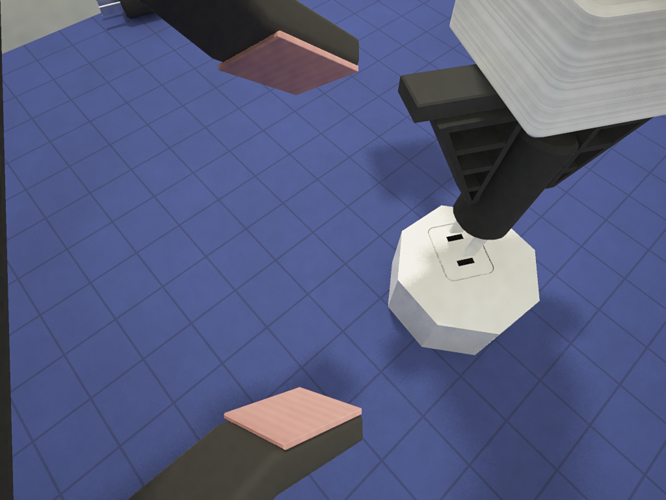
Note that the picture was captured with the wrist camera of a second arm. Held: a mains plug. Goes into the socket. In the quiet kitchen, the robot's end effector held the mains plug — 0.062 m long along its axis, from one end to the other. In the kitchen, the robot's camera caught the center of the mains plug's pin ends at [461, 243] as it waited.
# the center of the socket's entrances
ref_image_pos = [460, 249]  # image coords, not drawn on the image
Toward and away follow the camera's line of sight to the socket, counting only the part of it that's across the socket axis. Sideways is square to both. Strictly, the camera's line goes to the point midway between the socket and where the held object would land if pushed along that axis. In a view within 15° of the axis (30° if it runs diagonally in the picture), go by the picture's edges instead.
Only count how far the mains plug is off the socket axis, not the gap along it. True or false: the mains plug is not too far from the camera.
True

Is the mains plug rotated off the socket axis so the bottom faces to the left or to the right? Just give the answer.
left

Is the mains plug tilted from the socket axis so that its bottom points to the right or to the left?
left

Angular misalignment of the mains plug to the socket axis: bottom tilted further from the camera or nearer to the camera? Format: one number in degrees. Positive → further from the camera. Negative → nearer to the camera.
-13

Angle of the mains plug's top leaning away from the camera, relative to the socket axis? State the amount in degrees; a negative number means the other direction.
13
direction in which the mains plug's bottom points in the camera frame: [-0.21, 0.60, 0.77]
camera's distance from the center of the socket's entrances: 19.7 cm
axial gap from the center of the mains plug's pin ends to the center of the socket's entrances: 6.0 mm
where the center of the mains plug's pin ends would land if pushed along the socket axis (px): [457, 250]
